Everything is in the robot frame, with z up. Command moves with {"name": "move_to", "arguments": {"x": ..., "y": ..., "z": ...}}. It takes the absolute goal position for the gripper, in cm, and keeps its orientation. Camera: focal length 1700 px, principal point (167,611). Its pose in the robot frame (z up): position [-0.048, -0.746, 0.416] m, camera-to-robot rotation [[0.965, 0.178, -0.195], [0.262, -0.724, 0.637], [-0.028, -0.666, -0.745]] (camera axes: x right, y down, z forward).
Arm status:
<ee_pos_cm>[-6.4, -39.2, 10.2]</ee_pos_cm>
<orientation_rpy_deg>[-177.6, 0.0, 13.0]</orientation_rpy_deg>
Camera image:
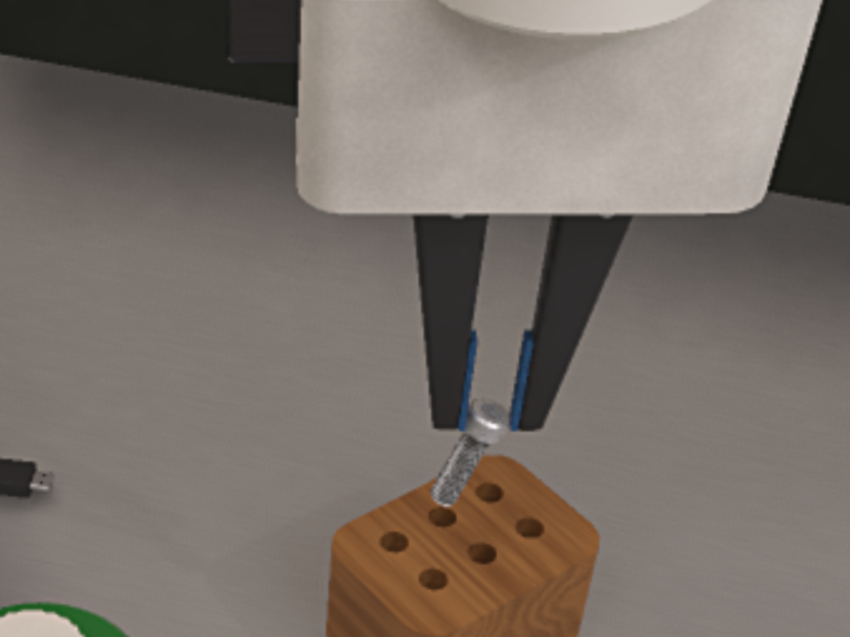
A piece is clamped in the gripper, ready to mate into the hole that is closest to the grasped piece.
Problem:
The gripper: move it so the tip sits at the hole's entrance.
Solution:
{"name": "move_to", "arguments": {"x": -6.3, "y": -39.2, "z": 6.8}}

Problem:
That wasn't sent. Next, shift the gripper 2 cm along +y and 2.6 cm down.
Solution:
{"name": "move_to", "arguments": {"x": -6.4, "y": -37.2, "z": 7.6}}
